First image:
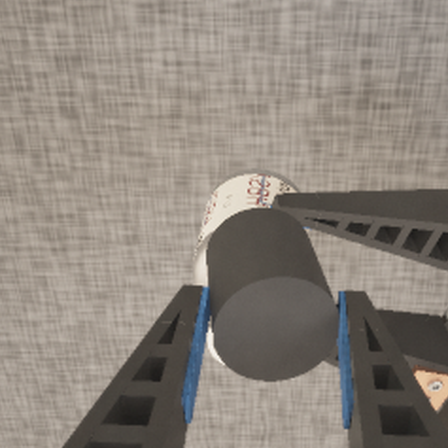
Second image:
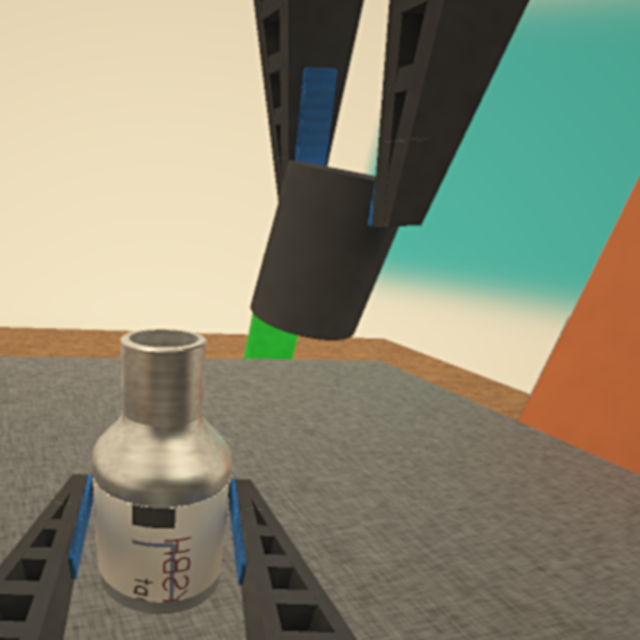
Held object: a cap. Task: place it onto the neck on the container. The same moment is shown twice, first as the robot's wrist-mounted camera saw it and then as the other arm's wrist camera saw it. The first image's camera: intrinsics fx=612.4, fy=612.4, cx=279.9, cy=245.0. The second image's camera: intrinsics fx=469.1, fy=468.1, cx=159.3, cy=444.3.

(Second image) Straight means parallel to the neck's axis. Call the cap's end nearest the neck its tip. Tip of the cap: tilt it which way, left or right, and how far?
9° to the right
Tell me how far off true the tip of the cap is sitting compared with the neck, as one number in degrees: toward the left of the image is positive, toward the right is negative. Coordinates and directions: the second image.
9°
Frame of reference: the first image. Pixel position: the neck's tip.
(242, 344)
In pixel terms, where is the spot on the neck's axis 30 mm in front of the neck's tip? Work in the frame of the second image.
(166, 167)
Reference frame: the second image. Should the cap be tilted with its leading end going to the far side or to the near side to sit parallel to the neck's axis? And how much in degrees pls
Near side, 7 deg
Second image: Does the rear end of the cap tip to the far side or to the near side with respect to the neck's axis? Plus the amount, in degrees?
Near side, 7 deg
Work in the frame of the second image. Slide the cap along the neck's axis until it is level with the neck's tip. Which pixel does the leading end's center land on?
(299, 334)
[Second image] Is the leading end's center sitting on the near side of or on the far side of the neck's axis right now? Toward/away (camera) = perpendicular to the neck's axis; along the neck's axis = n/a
Far side
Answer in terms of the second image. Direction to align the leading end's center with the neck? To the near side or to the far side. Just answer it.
Near side
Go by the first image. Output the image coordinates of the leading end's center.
(258, 254)
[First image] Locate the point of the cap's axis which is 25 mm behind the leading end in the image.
(275, 324)
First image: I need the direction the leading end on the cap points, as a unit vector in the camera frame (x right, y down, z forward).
[-0.15, -0.48, 0.86]
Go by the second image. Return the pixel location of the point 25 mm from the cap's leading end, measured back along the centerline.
(346, 185)
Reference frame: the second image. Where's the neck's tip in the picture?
(163, 338)
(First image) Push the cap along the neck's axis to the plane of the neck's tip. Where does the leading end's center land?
(259, 245)
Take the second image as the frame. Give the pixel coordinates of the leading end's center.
(301, 319)
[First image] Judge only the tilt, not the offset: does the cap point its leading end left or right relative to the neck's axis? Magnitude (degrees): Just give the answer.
Left, 9 deg
